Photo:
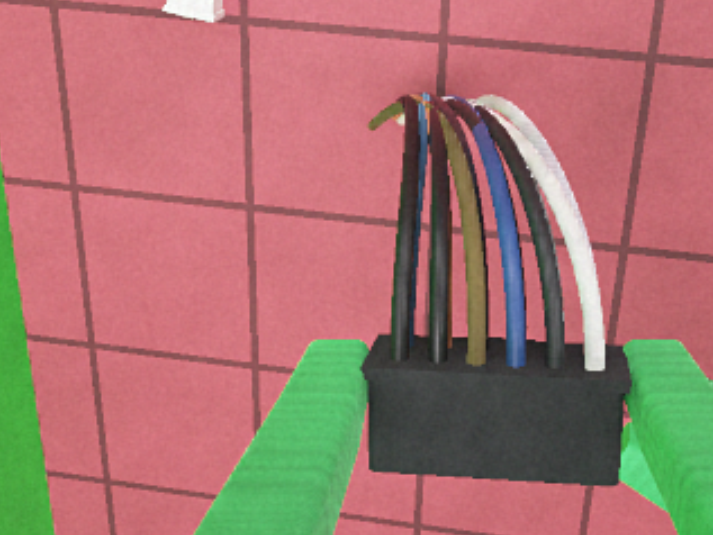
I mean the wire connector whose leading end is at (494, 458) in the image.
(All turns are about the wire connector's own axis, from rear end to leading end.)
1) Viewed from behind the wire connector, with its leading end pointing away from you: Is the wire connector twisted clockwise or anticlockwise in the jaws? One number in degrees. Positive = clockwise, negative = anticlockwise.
6
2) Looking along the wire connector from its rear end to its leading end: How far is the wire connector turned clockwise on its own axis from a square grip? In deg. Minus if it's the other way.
6
